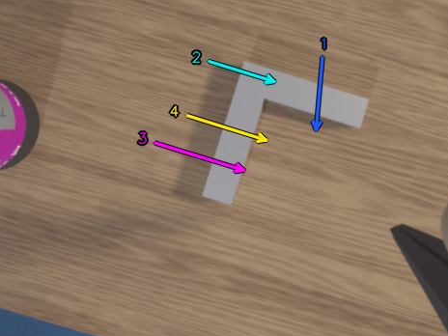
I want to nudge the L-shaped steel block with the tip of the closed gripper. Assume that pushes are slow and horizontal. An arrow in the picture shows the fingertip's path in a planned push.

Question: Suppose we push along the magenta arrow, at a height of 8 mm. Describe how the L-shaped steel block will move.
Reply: It slides, and turns counterclockwise by about 20° (seen from above).
